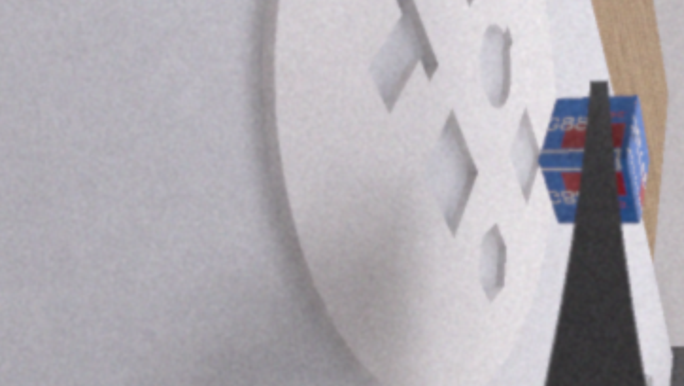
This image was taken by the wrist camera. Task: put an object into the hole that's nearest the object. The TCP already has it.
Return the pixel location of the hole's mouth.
(452, 173)
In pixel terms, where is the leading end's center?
(556, 160)
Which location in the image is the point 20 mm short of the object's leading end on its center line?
(636, 159)
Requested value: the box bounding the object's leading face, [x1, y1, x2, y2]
[537, 100, 571, 221]
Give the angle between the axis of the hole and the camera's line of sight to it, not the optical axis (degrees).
65°
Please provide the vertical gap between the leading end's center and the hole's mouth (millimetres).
30.7 mm
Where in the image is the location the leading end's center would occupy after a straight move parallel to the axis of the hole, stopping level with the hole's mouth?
(443, 162)
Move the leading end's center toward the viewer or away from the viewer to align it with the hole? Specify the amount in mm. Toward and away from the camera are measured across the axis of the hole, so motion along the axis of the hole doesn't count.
away, 5.8 mm
